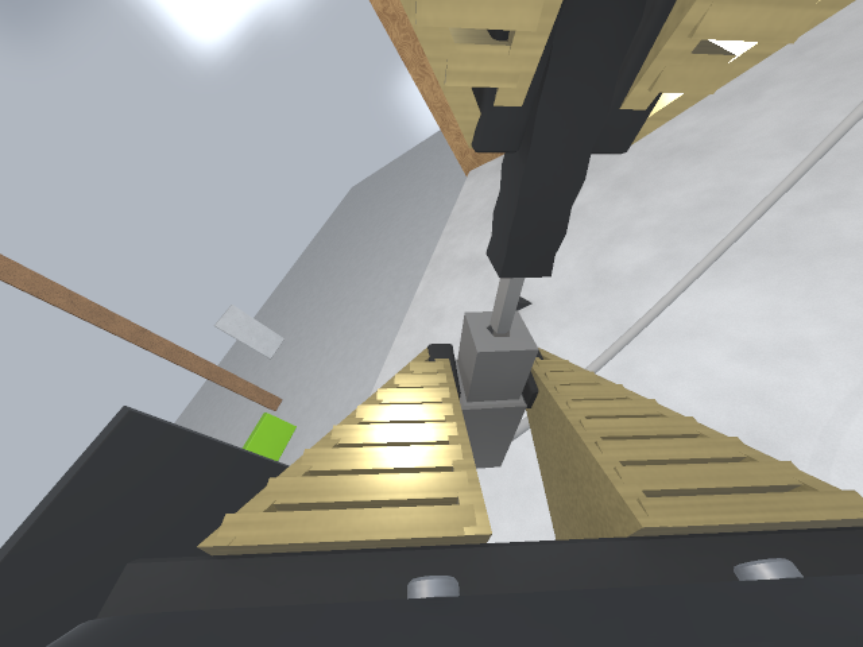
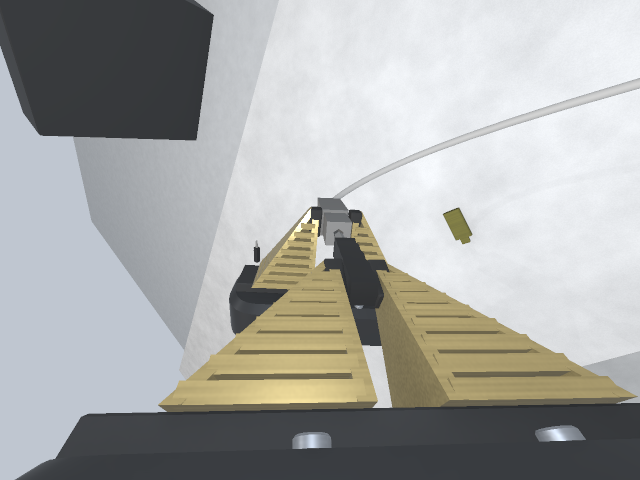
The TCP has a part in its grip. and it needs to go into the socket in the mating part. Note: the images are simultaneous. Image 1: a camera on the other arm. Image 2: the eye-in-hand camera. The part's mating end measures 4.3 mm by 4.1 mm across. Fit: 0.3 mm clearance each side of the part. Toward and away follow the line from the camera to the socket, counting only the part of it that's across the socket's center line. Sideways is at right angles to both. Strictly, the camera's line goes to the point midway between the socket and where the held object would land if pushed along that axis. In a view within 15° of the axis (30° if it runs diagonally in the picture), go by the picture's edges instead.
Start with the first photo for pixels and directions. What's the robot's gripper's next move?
It's lined up and straight, so guide it straight in.

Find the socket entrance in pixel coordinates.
[499, 329]

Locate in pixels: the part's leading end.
[499, 329]

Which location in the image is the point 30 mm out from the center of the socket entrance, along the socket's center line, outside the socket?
[540, 171]

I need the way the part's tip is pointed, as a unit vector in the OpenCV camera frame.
[-0.03, 0.76, 0.64]

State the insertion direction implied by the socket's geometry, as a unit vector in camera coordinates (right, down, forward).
[-0.03, 0.76, 0.65]

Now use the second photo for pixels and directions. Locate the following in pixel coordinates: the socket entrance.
[338, 234]

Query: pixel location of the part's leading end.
[338, 234]

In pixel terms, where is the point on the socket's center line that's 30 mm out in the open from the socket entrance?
[350, 263]

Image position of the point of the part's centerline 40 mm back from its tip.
[357, 278]

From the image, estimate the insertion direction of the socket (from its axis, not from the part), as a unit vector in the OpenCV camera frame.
[-0.05, -0.40, 0.92]

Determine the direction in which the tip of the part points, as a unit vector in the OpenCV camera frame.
[-0.05, -0.39, 0.92]

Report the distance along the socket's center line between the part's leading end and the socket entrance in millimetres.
0.2 mm

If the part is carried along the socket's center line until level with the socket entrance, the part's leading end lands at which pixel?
[338, 234]

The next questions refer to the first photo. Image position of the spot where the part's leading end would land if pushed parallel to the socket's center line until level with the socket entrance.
[499, 330]
